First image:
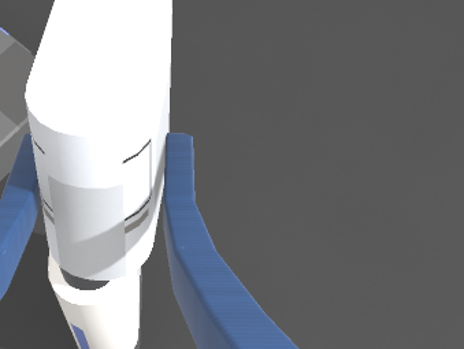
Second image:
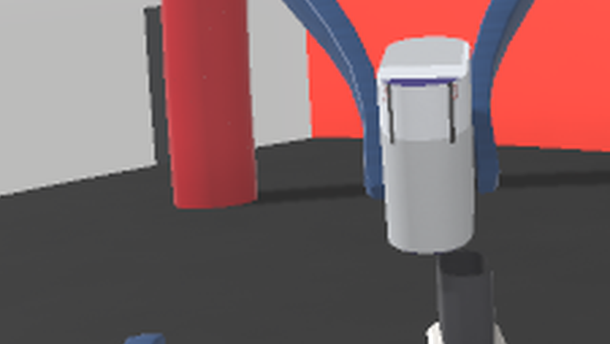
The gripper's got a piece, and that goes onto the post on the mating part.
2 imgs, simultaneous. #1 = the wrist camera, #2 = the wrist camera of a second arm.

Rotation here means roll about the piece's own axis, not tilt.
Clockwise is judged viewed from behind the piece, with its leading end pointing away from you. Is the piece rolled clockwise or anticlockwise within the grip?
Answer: Clockwise

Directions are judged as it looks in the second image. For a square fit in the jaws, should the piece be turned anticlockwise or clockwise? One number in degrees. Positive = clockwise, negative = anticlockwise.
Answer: -7.2

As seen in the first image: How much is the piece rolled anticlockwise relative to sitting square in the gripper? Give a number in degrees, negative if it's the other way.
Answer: -7.2
